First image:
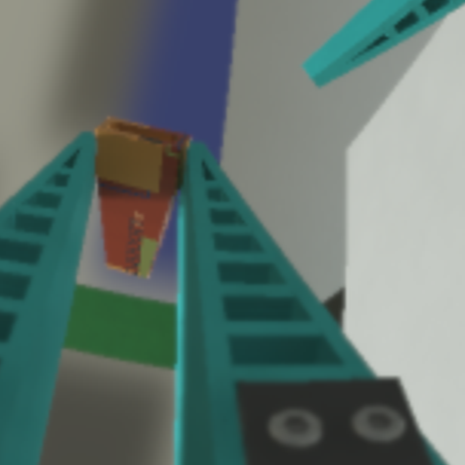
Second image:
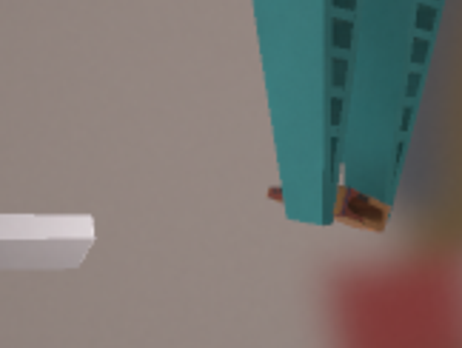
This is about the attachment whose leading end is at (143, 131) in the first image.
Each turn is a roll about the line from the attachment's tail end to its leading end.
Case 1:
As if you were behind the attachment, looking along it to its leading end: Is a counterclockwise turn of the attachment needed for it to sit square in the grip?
no
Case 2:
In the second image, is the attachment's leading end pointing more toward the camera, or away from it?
toward
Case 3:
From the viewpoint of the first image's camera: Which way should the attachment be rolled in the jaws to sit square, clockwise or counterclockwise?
counterclockwise
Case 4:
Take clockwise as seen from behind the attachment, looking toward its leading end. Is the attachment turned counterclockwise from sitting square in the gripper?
yes
